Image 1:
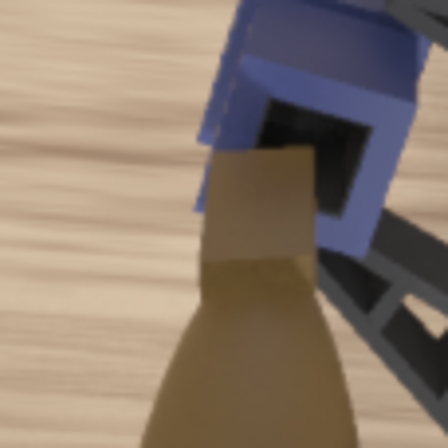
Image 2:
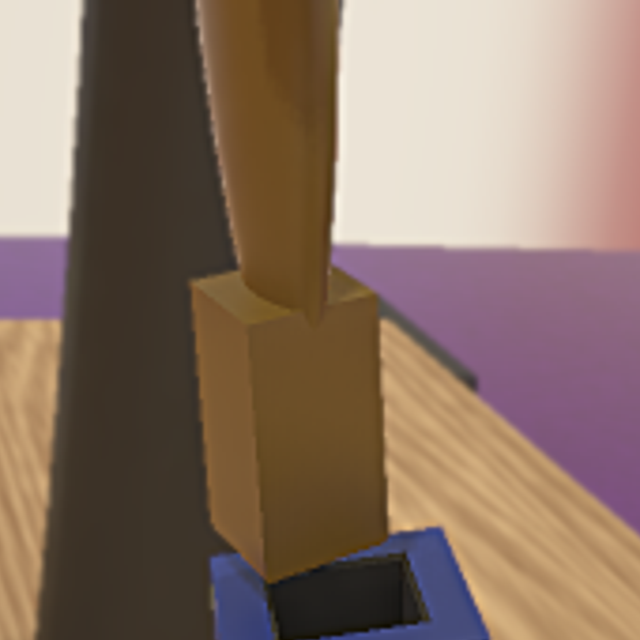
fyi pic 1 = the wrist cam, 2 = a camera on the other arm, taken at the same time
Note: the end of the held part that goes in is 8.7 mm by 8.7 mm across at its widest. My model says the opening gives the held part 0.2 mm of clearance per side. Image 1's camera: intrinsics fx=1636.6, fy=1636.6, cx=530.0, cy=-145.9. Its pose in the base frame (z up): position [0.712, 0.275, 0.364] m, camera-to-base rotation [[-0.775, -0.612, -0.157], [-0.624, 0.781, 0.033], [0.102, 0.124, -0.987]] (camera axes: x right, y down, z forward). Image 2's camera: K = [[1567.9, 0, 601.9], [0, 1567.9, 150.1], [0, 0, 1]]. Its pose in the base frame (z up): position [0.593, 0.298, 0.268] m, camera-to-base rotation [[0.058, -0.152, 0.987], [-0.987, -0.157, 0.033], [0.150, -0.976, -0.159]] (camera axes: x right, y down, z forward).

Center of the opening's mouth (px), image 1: (305, 158)
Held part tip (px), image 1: (265, 191)
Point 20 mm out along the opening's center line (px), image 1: (288, 276)
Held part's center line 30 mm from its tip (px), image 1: (251, 409)
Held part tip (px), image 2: (299, 535)
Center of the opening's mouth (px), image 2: (343, 596)
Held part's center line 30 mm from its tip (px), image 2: (270, 95)
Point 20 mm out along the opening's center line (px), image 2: (331, 303)
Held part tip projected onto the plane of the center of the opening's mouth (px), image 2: (302, 581)
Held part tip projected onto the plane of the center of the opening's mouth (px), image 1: (268, 173)

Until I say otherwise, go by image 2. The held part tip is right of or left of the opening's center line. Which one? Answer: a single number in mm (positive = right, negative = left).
-2.6

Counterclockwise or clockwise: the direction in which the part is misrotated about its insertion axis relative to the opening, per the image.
counterclockwise

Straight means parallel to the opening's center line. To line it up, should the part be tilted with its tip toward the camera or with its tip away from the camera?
Tilt it 3.9° with its tip toward the camera.

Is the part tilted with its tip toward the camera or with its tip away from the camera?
It's tilted 3.9° with its tip away from the camera.

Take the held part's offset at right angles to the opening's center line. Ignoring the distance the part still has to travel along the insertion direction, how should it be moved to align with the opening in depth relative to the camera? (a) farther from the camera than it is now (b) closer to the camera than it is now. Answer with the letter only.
b

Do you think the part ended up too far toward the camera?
No

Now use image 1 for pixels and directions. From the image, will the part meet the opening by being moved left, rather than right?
No
